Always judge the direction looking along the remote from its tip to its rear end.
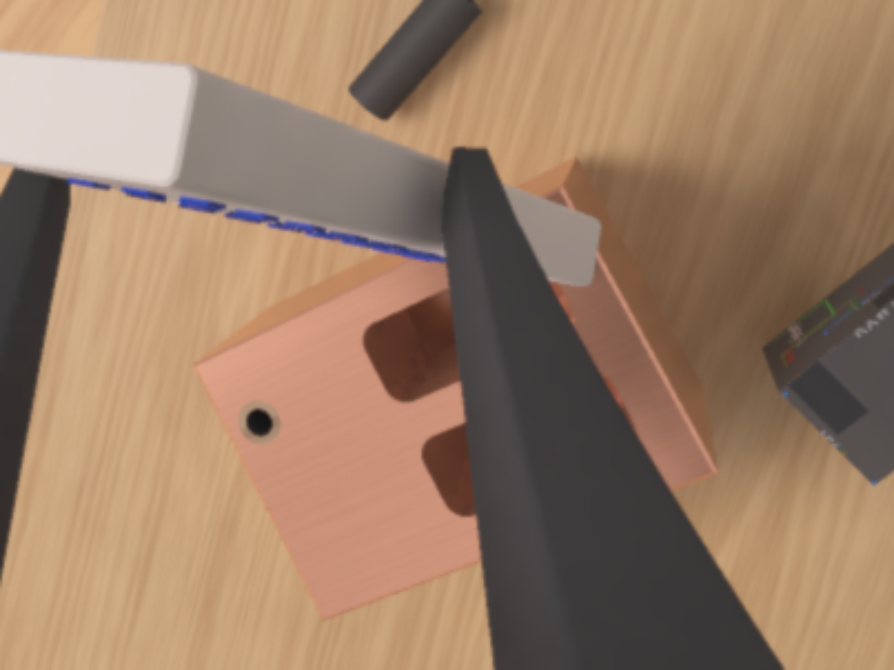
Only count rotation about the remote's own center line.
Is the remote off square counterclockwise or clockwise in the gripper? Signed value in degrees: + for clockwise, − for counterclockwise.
-10
